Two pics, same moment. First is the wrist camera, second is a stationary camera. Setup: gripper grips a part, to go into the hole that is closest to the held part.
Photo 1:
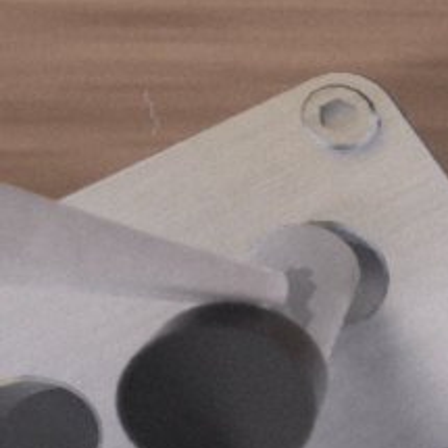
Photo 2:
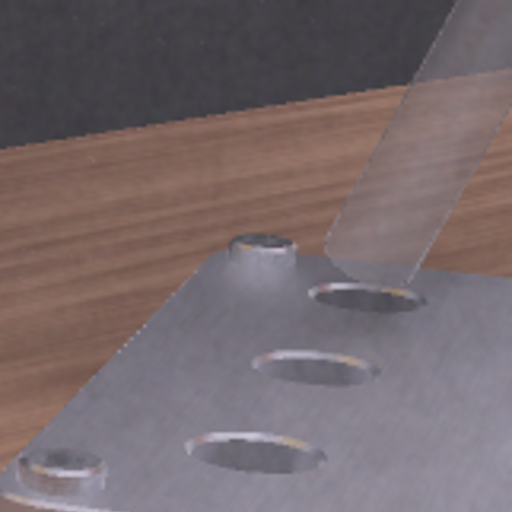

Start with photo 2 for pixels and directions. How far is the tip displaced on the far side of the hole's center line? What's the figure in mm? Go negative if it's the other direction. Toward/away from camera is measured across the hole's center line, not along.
-1
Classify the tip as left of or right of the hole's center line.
Left
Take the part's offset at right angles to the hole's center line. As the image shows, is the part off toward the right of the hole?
No
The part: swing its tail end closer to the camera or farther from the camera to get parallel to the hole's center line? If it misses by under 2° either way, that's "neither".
Farther
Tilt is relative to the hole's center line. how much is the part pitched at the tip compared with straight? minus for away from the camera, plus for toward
-12°
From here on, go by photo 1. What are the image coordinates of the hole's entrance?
[324, 276]
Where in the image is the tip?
[306, 268]
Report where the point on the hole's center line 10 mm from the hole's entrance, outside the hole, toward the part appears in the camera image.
[298, 257]
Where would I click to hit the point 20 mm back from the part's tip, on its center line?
[274, 319]
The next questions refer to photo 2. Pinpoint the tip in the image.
[364, 265]
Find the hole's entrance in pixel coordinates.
[367, 297]
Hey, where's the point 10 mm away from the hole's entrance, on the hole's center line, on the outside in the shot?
[381, 197]
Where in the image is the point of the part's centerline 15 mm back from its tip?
[438, 135]
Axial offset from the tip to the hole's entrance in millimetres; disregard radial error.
3 mm
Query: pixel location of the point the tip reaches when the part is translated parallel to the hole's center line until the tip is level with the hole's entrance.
[360, 298]
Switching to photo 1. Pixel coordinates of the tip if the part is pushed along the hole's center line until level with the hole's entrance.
[315, 274]
